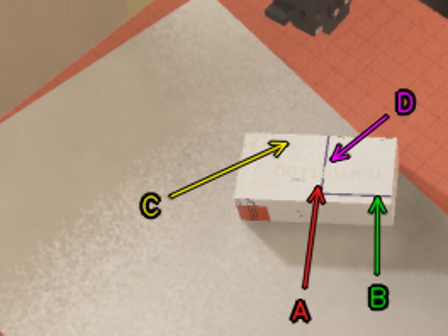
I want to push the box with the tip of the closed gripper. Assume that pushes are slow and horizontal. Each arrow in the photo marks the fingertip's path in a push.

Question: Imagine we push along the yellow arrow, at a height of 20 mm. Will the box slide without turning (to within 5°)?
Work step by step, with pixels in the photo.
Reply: The push goes from (171, 196) to (285, 143).
In the photo, it goes mostly right.
The center of mass is at (318, 178). Projected to the push's height, it's at (317, 171).
The push's line passes above the center of mass.
Pushing right, above the center of mass, turns it clockwise.
Answer: No
